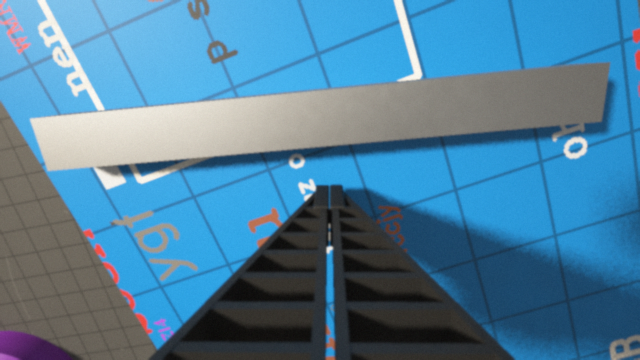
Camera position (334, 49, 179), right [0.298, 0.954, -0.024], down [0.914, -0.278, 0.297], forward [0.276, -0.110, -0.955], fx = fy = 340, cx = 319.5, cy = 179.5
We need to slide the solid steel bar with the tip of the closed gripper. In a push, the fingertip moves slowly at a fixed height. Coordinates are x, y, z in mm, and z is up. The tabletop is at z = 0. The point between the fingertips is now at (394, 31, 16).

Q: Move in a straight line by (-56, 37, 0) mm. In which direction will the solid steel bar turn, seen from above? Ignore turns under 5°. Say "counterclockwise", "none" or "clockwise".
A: counterclockwise
